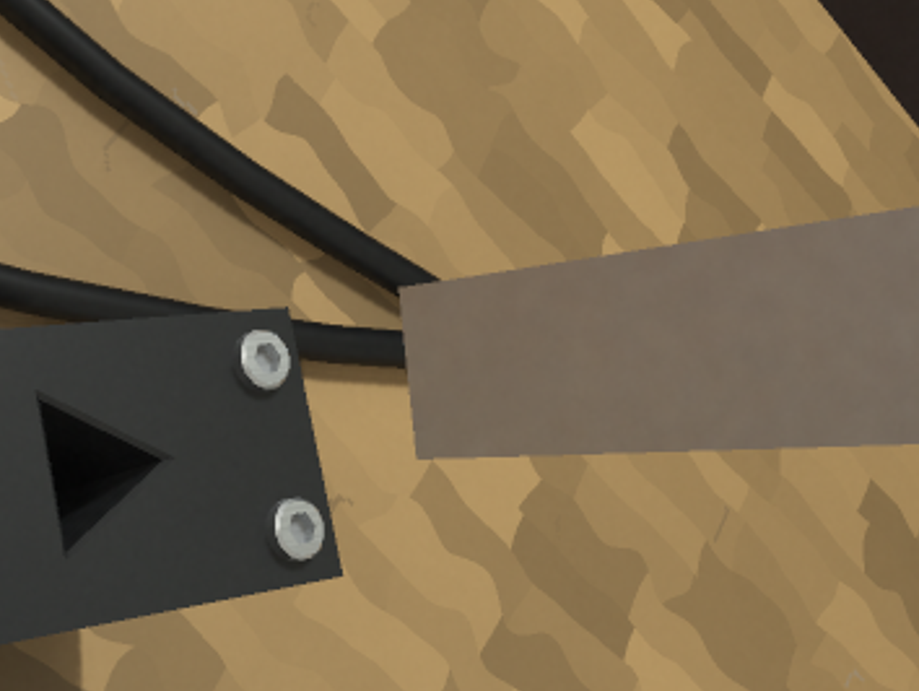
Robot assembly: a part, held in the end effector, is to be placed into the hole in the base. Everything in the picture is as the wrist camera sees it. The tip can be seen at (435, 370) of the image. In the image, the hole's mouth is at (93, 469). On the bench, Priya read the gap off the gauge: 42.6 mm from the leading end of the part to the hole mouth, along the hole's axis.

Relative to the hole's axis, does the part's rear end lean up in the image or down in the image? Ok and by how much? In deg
9° down
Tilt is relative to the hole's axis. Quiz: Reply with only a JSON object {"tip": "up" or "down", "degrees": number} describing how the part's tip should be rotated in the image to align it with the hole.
{"tip": "down", "degrees": 9}
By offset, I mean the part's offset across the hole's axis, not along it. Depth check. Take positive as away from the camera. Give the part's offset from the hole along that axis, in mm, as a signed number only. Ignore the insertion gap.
+4.5
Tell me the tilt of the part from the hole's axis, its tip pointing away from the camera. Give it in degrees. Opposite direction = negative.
-2
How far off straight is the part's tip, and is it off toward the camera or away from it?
2°, toward the camera
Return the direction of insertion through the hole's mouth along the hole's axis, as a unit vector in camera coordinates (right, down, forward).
[-0.50, 0.24, 0.83]
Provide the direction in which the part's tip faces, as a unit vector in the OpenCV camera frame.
[-0.57, 0.10, 0.82]
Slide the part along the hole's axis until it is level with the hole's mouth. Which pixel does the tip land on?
(133, 463)
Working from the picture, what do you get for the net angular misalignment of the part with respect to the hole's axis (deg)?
9
